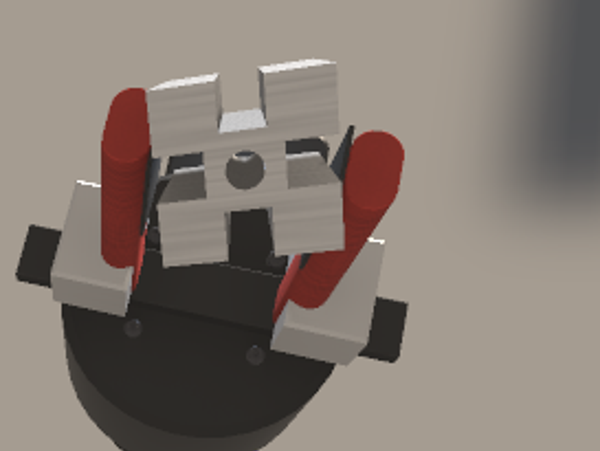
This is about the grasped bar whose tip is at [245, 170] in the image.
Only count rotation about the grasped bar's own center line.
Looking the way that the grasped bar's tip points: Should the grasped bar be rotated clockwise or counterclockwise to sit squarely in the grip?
Counterclockwise
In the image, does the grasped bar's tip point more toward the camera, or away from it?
Toward
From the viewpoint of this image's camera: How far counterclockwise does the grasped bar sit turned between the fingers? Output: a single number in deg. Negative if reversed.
18.1
